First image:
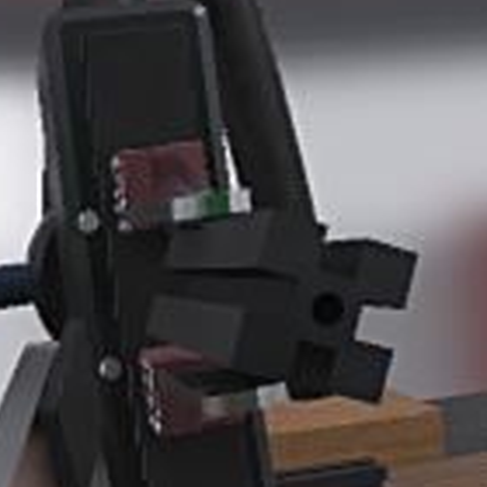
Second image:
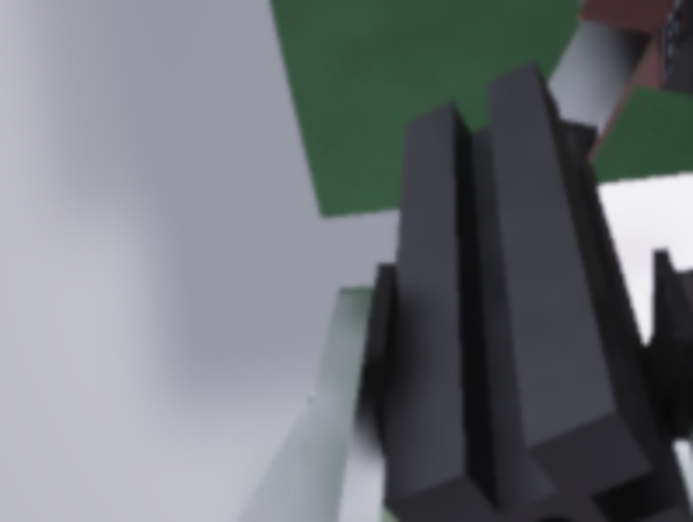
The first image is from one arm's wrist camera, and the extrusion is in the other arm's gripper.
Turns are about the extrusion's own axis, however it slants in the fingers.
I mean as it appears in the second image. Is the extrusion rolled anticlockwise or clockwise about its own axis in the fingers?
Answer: Anticlockwise
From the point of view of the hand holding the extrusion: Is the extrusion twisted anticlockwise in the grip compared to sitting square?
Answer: Yes
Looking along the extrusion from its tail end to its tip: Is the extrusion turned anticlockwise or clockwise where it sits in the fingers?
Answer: Anticlockwise
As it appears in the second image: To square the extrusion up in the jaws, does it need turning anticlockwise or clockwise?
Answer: Clockwise
